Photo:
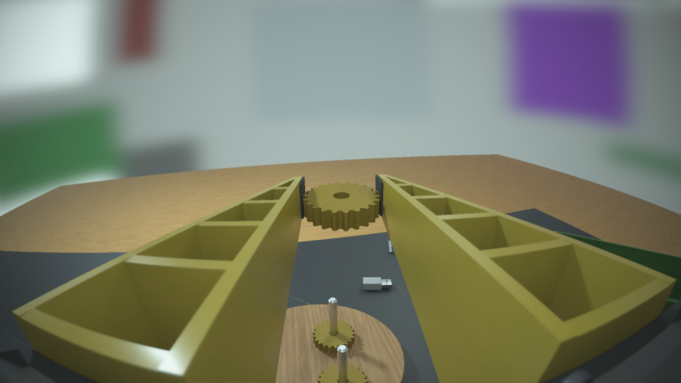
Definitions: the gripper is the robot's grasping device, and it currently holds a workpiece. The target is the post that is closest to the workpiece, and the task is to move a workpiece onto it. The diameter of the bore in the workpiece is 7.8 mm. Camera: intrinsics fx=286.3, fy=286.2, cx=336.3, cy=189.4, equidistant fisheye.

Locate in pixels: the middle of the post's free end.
(342, 347)
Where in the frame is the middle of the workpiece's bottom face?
(341, 212)
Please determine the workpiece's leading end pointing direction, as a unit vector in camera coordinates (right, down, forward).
[0.01, 0.93, 0.38]
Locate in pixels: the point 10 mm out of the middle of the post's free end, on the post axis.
(342, 336)
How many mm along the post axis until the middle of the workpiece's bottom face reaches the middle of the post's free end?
91.2 mm
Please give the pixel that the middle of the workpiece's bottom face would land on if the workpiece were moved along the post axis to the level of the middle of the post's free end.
(343, 347)
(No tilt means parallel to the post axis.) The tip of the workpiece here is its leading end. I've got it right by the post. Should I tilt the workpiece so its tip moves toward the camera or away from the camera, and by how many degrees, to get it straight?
Tip toward the camera, 6°
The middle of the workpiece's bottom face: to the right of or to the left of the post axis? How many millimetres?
right, 0.6 mm
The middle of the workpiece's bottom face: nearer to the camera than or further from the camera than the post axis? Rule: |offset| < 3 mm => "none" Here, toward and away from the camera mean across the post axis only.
none
